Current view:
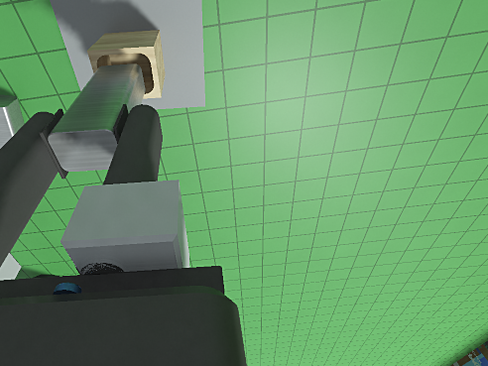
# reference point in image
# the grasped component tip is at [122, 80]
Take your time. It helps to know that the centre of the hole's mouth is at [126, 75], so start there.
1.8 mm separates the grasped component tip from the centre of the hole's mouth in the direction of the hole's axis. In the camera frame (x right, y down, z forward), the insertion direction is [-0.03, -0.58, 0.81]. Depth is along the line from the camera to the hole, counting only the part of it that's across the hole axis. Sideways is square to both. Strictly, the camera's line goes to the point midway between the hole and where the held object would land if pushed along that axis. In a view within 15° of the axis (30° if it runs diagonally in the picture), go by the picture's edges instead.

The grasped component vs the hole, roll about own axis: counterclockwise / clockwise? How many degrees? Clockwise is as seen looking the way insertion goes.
Counterclockwise, 1 degree
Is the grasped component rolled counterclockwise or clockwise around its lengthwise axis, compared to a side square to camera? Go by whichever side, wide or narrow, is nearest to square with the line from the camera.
Counterclockwise
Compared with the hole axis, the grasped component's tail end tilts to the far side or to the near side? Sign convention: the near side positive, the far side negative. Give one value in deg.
-1
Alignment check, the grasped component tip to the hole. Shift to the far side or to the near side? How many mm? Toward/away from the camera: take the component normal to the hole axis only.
Near side, 4 mm
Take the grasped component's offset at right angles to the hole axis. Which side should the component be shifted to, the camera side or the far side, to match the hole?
The camera side, 4 mm.
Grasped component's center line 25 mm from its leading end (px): [112, 99]
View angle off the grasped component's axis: 27 degrees
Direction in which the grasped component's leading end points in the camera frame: [-0.03, -0.60, 0.80]
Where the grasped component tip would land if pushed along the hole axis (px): [122, 79]
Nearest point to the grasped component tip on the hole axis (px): [125, 76]
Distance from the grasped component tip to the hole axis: 4 mm
